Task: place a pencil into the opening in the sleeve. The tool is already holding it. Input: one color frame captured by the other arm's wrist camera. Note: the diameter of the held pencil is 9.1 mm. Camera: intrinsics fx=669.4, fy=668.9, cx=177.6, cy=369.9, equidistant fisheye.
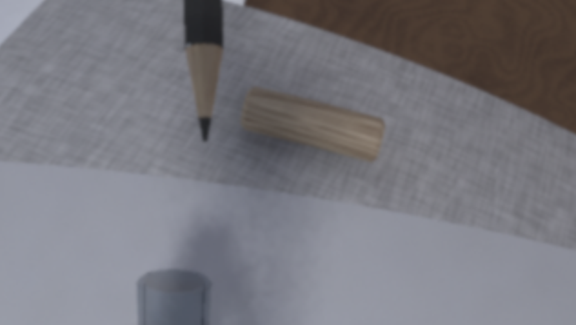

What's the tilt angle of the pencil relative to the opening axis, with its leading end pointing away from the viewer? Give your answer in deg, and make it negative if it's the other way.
-20
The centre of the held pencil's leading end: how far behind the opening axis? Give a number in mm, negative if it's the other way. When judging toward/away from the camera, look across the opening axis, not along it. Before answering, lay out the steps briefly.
Leading end at (205, 141), opening at (174, 281)
Gap along the axis ≈ 31.1 mm
Pushed straight in, it lands at (200, 284)
Its miss has a component of 3.3 px toward the viewer
Scale that way ≈ 1.67 px/mm
Offset = 3.3 / 1.67 = 2.0 mm
Answer: -2.0
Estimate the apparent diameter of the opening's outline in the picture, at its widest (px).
60
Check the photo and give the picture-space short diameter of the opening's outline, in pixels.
22
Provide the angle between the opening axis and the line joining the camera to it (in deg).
69
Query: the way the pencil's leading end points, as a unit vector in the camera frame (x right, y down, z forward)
[0.00, 0.99, 0.14]
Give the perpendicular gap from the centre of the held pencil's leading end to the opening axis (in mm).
6.1
